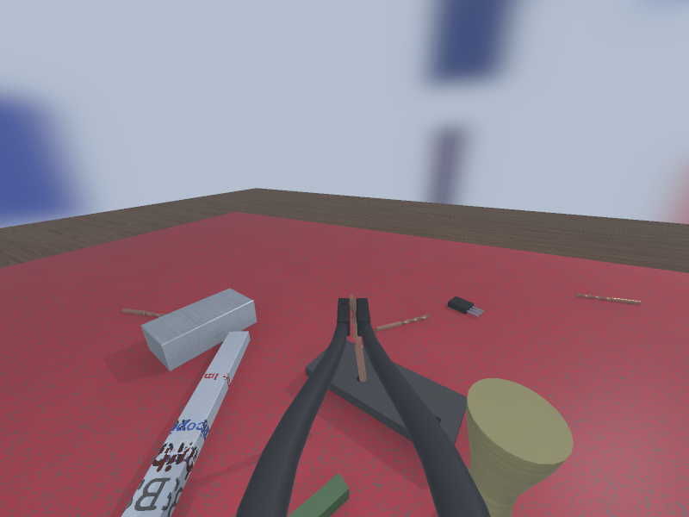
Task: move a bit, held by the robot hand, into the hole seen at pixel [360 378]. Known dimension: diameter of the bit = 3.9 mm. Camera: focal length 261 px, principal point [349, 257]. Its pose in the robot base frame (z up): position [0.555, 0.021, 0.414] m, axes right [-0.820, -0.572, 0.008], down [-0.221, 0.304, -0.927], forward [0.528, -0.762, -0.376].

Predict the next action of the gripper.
Tilt the bit's top 7.1° right and 3.7° away from the camera, pivoting on its leading end. Shift the bit 1.8 mm left and 13.1 mm away from the camera. Then push it straight in.
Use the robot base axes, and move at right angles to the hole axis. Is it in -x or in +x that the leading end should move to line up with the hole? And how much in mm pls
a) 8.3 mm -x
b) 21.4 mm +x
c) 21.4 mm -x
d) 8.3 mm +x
d
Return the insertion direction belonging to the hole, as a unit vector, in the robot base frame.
[0.00, 0.00, -1.00]
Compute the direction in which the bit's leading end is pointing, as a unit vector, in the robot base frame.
[-0.07, -0.12, -0.99]
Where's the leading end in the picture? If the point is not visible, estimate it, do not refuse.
[363, 379]
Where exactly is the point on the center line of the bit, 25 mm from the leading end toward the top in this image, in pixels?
[358, 346]
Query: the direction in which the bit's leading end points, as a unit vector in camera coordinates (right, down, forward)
[0.12, 0.90, 0.42]
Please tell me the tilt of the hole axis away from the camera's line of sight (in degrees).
43.0
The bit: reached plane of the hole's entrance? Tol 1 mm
no
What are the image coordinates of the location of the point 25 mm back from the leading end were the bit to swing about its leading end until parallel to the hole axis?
[364, 344]
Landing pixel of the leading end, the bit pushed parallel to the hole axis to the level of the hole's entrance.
[362, 396]
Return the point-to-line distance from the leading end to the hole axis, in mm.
13.3
